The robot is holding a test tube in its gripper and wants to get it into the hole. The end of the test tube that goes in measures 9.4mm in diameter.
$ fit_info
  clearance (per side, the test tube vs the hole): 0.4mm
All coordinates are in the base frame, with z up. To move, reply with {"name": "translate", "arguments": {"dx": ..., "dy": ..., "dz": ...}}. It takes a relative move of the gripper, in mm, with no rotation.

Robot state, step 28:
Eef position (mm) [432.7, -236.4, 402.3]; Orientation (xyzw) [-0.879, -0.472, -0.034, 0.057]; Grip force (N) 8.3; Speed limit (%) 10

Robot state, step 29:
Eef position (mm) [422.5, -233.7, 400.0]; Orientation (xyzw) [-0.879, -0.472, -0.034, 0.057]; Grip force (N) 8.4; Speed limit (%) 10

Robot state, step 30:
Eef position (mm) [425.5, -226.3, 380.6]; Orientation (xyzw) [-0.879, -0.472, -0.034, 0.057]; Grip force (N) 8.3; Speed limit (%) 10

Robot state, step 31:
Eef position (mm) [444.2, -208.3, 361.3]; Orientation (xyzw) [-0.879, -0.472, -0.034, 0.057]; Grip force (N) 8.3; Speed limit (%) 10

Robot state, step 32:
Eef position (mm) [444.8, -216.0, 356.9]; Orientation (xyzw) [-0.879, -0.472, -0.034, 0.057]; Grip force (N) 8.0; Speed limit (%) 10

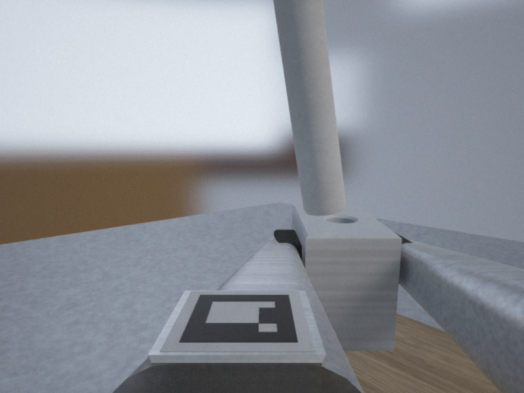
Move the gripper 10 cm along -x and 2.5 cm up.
{"name": "translate", "arguments": {"dx": -100.0, "dy": 0.0, "dz": 25.0}}

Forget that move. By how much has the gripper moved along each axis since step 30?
[19.3, 10.3, -23.7]

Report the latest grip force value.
8.0 N
